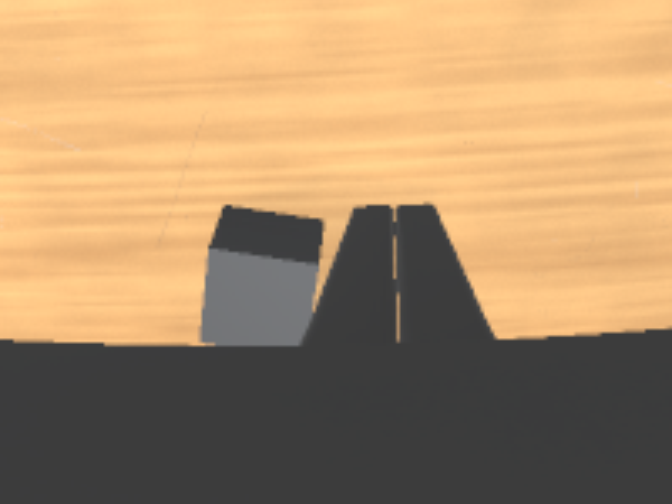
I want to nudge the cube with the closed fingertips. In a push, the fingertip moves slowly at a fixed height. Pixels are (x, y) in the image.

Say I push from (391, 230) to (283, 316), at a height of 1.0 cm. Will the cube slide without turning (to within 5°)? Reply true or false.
false
